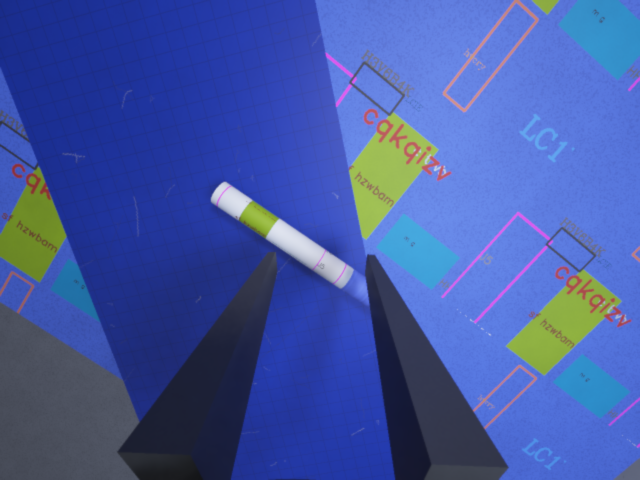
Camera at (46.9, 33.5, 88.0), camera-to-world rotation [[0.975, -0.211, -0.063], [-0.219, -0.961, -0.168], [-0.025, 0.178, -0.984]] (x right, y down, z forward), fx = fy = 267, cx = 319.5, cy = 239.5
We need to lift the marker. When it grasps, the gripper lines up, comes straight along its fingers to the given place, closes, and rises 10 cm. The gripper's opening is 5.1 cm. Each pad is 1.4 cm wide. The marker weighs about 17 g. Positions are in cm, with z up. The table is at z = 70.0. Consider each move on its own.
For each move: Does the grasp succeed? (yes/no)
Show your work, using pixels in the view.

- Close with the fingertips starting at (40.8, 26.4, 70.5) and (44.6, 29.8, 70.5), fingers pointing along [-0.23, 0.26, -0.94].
Open fingertips: (263, 310) and (305, 253)
Their height above the table: 0.5 cm
Way in: a finger hits the marker at (319, 263).
Answer: no

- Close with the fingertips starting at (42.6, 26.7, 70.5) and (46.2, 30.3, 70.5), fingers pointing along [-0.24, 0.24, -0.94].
Open fingertips: (286, 302) and (326, 241)
Their height above the table: 0.5 cm
Way in: clear.
The fingers overlap it by 1.4 cm from their tips.
Width at the pads: 1.5 cm
Once gripped, the pads press on it head-on.
Weight: about 17 g
Center of mass: (309, 253)
The pads can hold that.
Answer: yes

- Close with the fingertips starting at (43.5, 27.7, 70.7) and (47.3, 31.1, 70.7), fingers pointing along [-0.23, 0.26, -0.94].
Open fingertips: (296, 287) and (340, 227)
Their height above the table: 0.7 cm
Way in: clear.
The fingers overlap it by 1.2 cm from their tips.
Width at the pads: 1.5 cm
Once gripped, the pads press on it head-on.
Weight: about 17 g
Center of mass: (309, 253)
The pads can hold that.
Answer: yes

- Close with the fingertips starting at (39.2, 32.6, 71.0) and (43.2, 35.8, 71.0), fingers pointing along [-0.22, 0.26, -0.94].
Open fingertips: (214, 231) and (260, 168)
Their height above the table: 1.0 cm
Way in: clear.
The fingers overlap it by 0.9 cm from their tips.
Width at the pads: 1.5 cm
Once gripped, the pads press on it about 5° from head-on.
Weight: about 17 g
Center of mass: (309, 253)
The pads can hold that.
Answer: yes

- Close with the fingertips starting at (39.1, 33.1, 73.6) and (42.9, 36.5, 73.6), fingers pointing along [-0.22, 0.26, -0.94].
Open fingertips: (189, 230) and (240, 152)
Their height above the table: 3.6 cm
Way in: clear.
Between the pads: nothing. They close 1.9 cm short of it.
Answer: no

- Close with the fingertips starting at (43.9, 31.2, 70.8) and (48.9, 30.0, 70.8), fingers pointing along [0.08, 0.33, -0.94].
Open fingertips: (289, 236) and (367, 238)
Their height above the table: 0.8 cm
Way in: a finger hits the marker at (288, 247).
Answer: no
